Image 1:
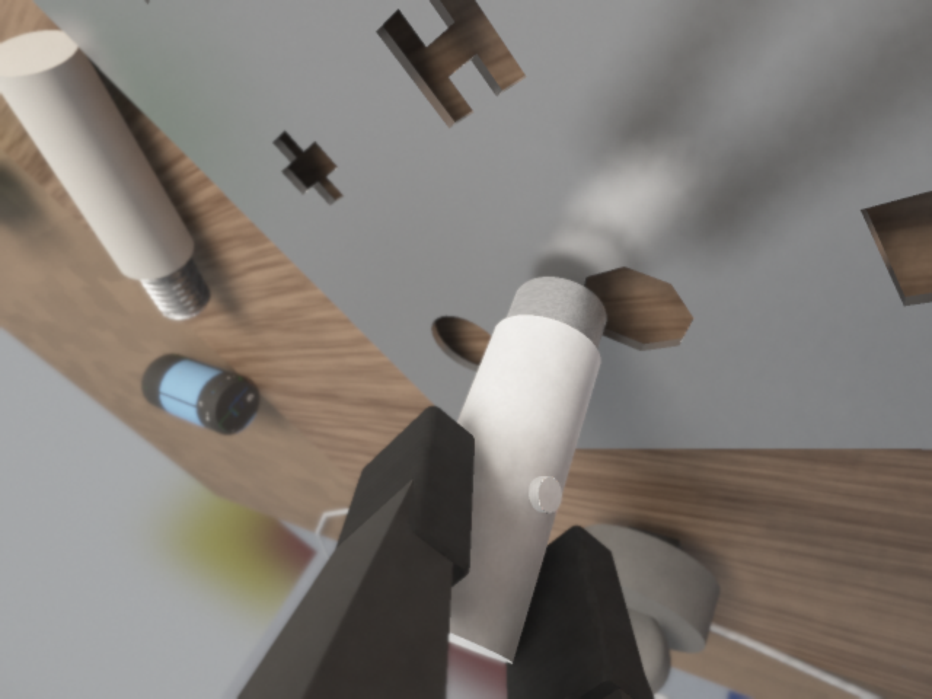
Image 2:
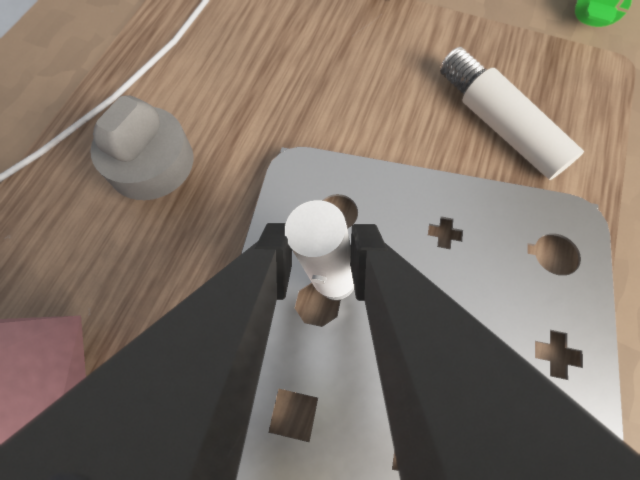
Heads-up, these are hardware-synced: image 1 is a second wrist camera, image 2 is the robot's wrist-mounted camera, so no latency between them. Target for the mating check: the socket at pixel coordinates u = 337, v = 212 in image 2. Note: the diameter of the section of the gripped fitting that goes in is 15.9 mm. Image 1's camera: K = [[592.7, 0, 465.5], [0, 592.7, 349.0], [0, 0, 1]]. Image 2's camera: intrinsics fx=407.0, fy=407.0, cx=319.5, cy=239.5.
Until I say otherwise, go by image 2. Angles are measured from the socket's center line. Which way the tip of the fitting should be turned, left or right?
It should be turned to the left.
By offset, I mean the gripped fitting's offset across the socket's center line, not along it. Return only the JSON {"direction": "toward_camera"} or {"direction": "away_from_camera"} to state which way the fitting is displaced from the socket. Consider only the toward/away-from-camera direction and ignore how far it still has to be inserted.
{"direction": "toward_camera"}
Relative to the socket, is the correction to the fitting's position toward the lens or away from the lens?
Away from the lens
